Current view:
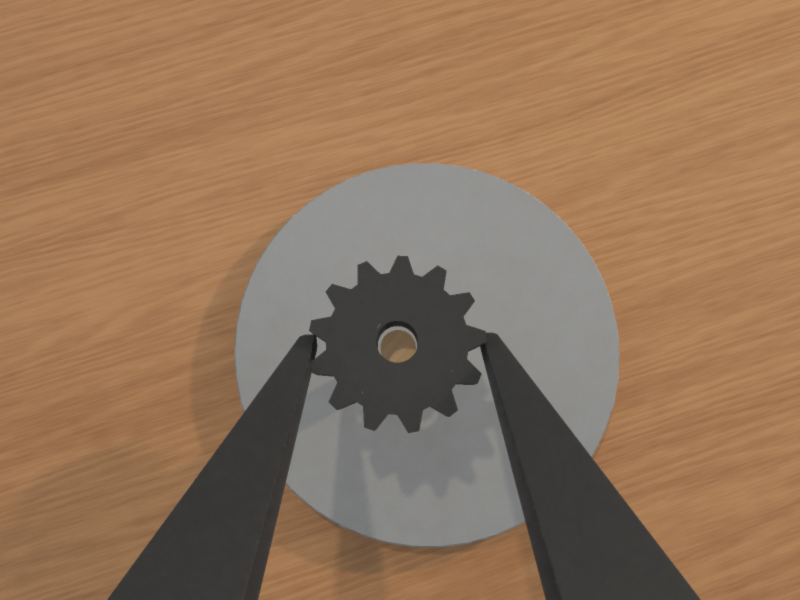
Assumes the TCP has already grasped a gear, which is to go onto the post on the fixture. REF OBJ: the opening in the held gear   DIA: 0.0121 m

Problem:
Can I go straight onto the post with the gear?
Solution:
Yes. It's lined up and straight, so guide it straight on.

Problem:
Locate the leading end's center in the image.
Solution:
x=397, y=345

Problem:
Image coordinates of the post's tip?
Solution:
x=398, y=347

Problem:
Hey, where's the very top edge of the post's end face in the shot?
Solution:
x=398, y=329

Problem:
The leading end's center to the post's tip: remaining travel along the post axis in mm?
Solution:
Unclear when looking along the axis: about 0 to 15 mm. A side view would settle it.

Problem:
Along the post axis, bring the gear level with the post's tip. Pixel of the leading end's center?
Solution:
x=397, y=347

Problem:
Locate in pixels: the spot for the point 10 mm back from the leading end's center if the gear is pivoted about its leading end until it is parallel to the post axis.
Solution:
x=397, y=341
